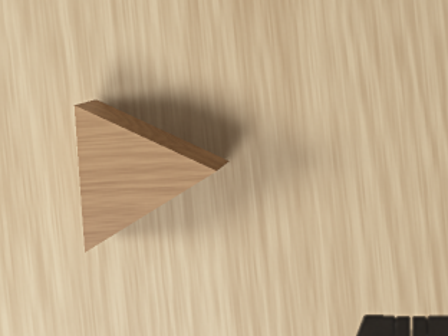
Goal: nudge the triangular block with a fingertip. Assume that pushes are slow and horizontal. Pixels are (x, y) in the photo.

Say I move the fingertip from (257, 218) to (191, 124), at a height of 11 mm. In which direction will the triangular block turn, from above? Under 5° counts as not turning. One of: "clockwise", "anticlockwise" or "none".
anticlockwise

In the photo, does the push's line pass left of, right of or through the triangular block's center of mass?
Right of it

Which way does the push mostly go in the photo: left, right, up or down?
up
